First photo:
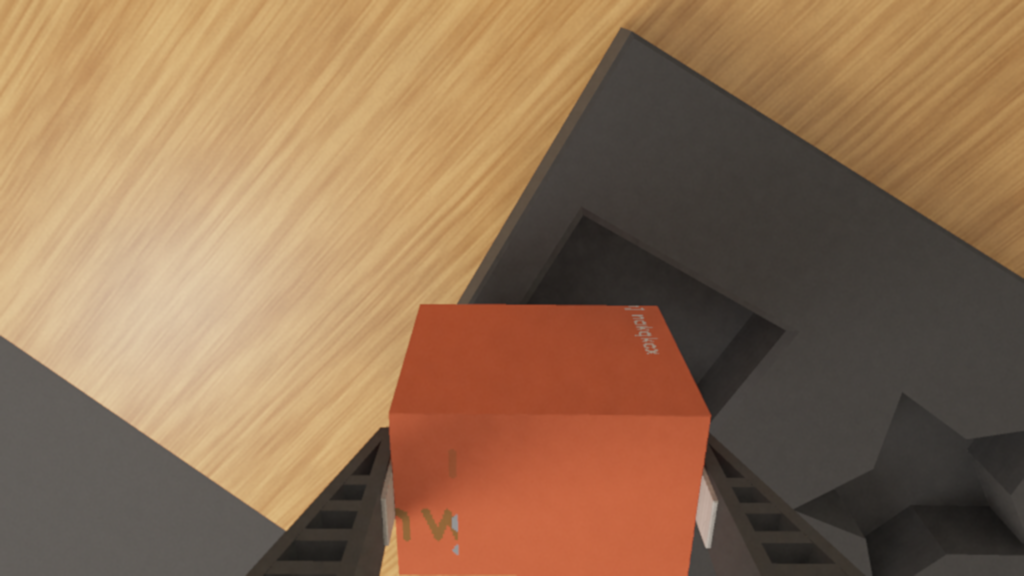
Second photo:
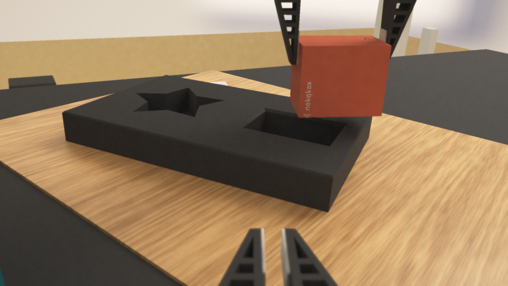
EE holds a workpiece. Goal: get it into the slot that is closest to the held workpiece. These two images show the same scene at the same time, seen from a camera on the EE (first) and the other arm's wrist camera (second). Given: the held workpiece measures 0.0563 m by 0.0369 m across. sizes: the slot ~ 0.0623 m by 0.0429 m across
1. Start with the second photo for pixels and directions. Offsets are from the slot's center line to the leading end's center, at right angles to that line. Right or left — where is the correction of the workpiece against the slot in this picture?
Left
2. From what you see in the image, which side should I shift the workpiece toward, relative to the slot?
The left
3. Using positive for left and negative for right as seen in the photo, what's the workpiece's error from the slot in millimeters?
-26 mm
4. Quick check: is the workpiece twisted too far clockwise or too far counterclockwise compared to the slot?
counterclockwise
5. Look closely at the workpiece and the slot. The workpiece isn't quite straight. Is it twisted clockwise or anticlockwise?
anticlockwise
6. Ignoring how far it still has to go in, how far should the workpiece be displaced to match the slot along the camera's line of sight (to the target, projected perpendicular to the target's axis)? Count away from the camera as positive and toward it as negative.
-9 mm
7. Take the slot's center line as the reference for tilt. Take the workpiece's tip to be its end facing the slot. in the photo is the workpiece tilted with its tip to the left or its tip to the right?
right
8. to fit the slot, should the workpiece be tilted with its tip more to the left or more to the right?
left
